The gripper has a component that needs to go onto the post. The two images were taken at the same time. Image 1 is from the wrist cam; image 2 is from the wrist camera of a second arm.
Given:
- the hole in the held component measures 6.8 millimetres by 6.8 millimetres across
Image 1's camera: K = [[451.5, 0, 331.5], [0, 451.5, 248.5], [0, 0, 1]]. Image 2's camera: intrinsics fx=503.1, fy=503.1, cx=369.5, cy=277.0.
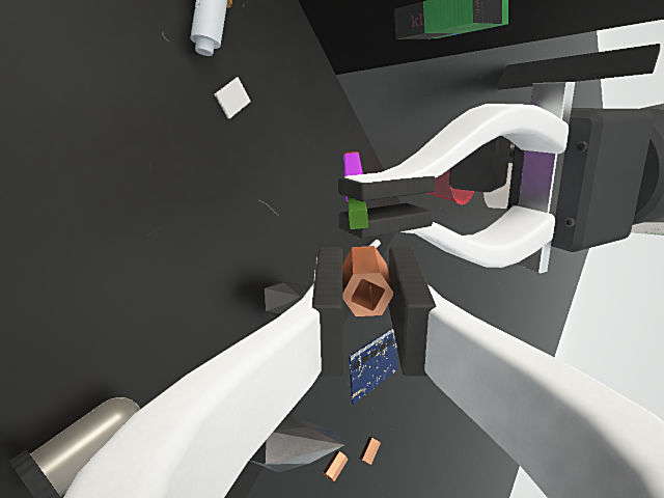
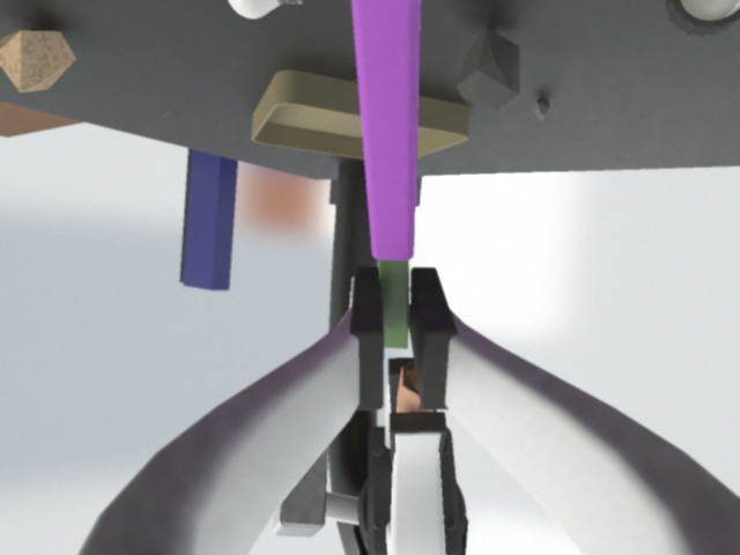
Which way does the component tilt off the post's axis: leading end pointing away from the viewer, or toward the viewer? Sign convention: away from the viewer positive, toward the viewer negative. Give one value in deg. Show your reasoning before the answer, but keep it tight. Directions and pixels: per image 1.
Leading end at (364,264)
20 mm back along its center line: (367,289)
If it were straight, that would be at (367,295)
The difference has a component of 5.6 px toward the viewer
At about 3.46 px/mm, that's 5.6 / 3.46 = 1.6 mm
Its rear end leans asin(1.6 / 20) = 5° that way, so its leading end points away from the viewer
=> 5

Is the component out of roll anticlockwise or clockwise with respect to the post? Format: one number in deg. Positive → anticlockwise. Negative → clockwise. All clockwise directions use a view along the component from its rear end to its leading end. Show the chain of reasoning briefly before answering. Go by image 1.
Across its leading end, its midline runs from (346,256) to (381,272)
Matched to the post, that would run from (344,266) to (383,262)
So it's rolled about 32° clockwise
=> -32

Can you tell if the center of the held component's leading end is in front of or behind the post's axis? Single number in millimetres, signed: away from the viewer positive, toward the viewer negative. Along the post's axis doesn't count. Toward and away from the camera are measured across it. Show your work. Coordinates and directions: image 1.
Image 1: leading end at (364,264), post at (358,219)
Image 2: leading end at (421,377), post at (396,338)
Let g be the gap along the axis, d the offset away from image 1's camera, and s the offset to the right in image 1
s ≈ 0.0 mm
In image 1 it looks 13.5 mm out along the axis: 0.31 g + 0.95 d = 13.5
In image 2 it looks 11.9 mm out along the axis: 0.51 g + 0.1 d + 0.86 s = 11.9
Solving: g = 22.0 mm, d = 7.0 mm
=> 7.0
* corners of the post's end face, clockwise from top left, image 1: (348,211), (367,209), (368,227), (350,229)
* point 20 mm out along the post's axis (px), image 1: (361,240)
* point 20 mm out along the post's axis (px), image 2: (397,372)
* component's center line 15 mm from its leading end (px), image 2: (416,397)
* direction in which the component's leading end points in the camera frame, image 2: [0.02, -0.60, -0.80]
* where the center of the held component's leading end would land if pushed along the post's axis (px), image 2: (423,340)
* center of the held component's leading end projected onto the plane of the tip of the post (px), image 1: (361,239)

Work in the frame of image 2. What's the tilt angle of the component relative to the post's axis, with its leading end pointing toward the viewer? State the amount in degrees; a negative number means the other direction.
0
